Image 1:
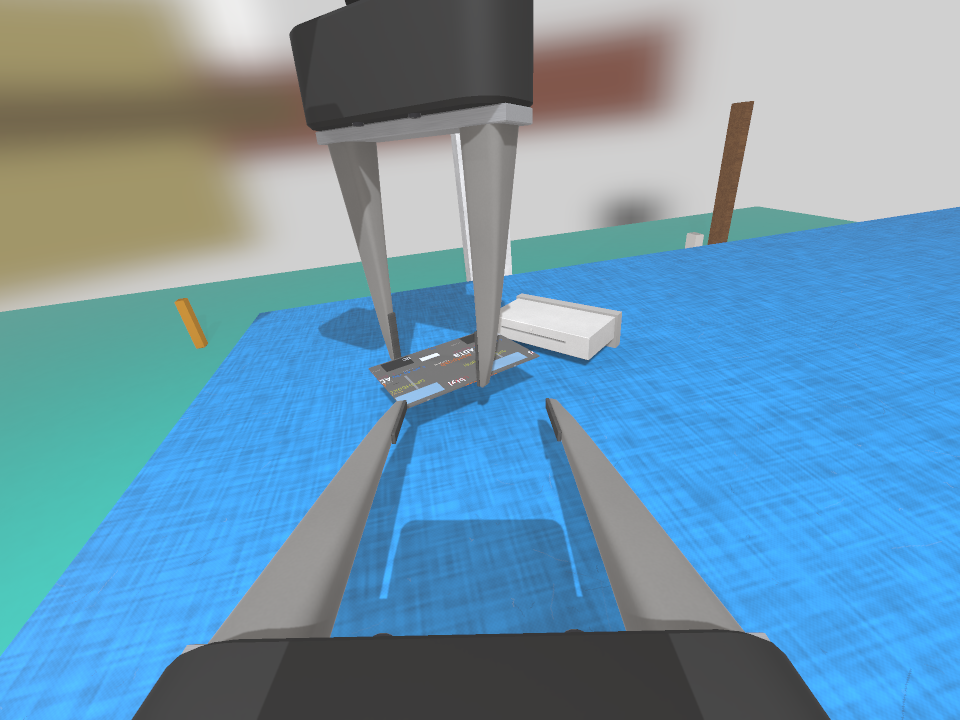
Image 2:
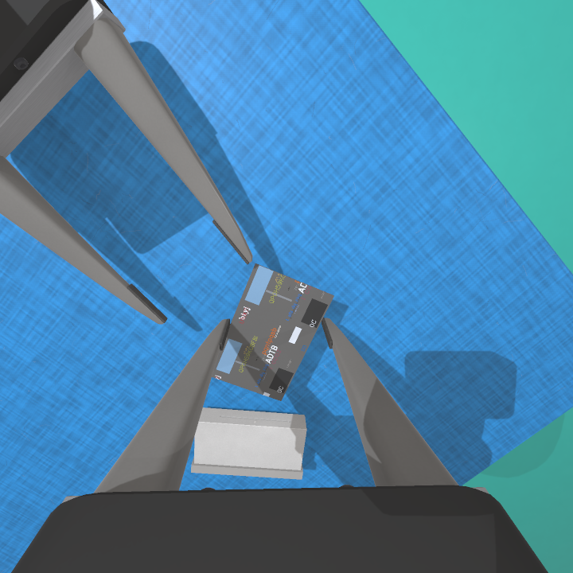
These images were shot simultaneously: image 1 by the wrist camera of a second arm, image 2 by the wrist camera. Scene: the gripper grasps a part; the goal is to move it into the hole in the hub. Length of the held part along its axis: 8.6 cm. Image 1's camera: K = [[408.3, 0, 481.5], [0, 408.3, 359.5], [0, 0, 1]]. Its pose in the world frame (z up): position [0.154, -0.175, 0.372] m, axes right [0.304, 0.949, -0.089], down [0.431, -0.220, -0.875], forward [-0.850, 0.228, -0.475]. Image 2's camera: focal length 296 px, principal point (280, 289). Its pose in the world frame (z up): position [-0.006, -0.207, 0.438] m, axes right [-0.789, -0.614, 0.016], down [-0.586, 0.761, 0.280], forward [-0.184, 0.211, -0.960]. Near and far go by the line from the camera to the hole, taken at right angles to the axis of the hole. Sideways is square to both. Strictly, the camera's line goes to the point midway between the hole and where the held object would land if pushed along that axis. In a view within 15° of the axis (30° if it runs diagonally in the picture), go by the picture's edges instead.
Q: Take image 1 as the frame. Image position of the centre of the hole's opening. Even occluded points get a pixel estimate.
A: (531, 334)
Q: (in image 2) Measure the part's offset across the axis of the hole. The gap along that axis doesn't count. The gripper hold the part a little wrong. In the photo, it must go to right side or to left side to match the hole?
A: Right side
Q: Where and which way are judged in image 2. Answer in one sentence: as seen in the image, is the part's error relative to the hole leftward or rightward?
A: Its error is leftward.
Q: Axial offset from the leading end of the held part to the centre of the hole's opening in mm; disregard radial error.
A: 34.0 mm
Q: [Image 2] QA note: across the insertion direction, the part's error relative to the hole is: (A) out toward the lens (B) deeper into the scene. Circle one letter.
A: A
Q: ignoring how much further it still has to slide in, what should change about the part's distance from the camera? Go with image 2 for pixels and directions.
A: make it farther
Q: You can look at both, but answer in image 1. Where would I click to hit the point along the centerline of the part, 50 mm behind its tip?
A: (443, 366)
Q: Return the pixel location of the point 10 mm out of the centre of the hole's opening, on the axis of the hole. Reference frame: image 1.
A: (523, 339)
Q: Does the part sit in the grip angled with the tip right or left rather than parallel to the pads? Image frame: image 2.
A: Left
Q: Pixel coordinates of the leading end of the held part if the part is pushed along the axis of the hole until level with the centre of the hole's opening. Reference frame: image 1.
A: (541, 322)
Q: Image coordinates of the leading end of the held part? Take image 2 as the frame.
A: (245, 388)
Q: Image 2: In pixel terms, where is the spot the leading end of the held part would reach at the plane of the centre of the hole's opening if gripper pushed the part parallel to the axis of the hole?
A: (242, 428)
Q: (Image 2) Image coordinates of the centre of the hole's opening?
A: (255, 418)
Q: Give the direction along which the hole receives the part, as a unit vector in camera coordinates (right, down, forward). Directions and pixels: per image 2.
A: [-0.10, 0.96, 0.28]
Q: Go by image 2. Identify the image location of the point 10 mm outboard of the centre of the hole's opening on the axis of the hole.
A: (256, 407)
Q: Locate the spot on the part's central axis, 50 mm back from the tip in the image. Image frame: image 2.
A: (273, 328)
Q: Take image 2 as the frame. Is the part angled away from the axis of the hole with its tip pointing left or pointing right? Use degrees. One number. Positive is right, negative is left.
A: -17
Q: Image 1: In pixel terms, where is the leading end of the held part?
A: (512, 341)
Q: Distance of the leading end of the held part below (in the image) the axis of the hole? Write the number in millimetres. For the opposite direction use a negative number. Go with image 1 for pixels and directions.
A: -3.1
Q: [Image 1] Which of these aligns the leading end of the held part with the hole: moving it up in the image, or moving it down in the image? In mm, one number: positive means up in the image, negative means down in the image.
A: -3.1
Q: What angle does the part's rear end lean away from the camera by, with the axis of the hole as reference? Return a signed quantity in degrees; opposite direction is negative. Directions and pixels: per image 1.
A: 13
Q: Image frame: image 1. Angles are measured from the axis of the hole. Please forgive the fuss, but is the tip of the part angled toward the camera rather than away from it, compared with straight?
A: Yes
